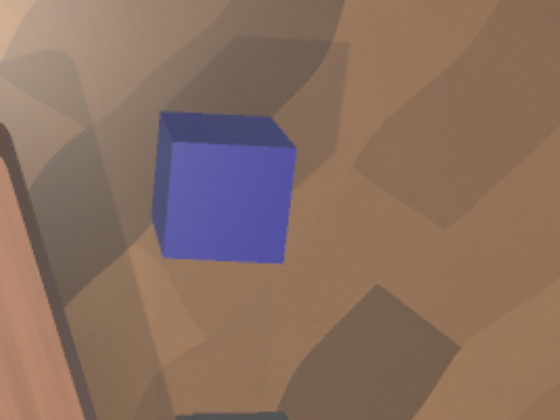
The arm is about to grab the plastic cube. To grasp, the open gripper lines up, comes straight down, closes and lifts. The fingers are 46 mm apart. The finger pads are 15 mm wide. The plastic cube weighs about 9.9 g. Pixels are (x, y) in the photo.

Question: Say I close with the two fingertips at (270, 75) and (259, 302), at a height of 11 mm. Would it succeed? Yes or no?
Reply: Yes
